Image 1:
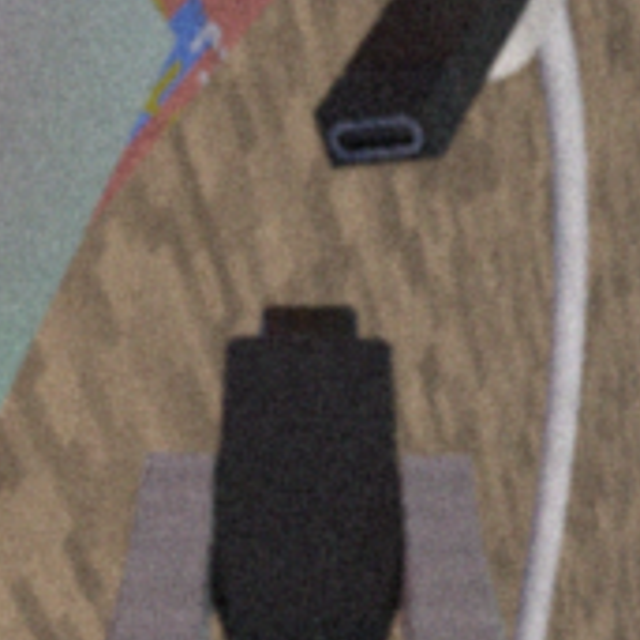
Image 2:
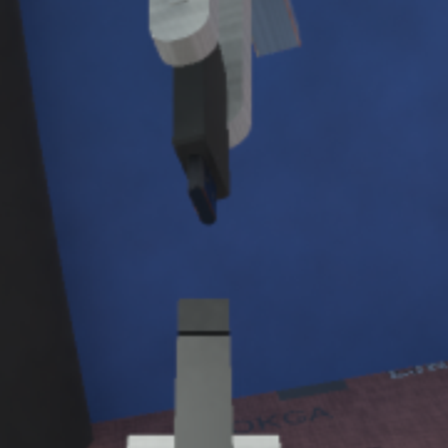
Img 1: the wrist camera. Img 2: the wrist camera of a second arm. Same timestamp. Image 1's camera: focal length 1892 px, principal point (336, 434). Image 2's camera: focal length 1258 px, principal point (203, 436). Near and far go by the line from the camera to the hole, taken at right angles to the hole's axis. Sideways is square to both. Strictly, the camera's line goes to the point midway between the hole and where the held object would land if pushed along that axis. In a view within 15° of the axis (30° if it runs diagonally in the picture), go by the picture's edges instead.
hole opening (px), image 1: (375, 138)
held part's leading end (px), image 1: (309, 316)
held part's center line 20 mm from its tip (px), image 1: (307, 456)
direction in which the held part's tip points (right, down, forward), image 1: [-0.01, -0.57, 0.82]
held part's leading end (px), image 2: (202, 207)
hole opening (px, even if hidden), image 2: (203, 338)
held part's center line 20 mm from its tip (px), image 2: (201, 112)
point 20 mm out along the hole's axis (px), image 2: (203, 264)
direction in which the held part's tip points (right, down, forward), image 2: [0.01, 0.83, -0.56]
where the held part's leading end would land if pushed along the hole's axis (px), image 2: (202, 310)
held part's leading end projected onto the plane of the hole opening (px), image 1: (415, 135)
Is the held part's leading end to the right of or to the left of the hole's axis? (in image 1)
right
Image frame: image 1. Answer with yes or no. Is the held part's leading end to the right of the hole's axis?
yes
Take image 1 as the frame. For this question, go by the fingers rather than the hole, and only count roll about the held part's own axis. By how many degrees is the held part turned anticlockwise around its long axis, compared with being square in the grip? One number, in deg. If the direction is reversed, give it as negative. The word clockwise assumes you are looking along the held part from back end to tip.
0
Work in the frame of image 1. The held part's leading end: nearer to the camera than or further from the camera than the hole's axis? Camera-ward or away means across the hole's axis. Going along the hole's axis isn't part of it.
nearer
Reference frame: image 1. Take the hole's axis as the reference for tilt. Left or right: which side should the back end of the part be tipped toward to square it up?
Left
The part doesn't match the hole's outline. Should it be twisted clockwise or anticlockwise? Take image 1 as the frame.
anticlockwise
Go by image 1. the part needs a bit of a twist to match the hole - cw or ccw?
ccw
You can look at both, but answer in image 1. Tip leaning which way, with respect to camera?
Away from the camera.
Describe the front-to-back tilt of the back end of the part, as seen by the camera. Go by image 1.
Leaning toward the camera
